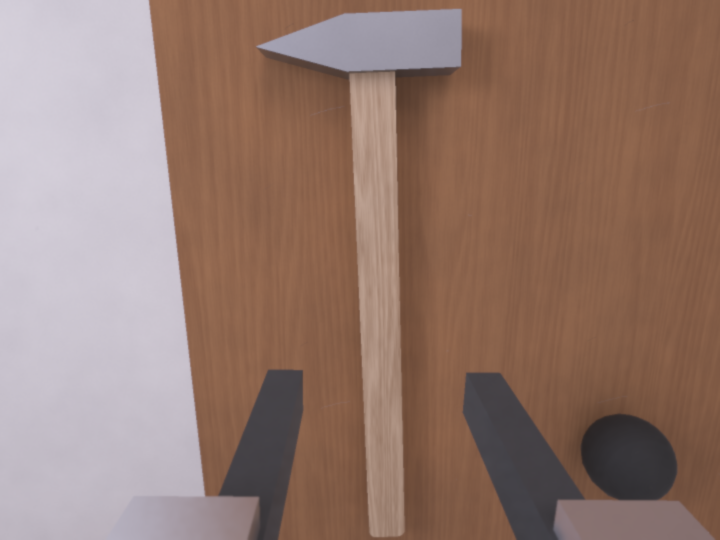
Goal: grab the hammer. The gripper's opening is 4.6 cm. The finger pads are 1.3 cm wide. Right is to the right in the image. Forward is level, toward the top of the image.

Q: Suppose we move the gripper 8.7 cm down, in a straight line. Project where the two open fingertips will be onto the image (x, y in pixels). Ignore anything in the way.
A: [323, 296] and [420, 298]

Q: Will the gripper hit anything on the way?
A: No

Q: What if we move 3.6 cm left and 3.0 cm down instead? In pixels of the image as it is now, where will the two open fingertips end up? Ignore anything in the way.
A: [209, 346] and [341, 348]

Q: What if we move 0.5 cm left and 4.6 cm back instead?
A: [292, 524] and [440, 525]

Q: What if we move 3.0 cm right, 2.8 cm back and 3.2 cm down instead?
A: [395, 412] and [519, 414]

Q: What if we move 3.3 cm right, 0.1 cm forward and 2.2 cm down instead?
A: [409, 353] and [546, 355]
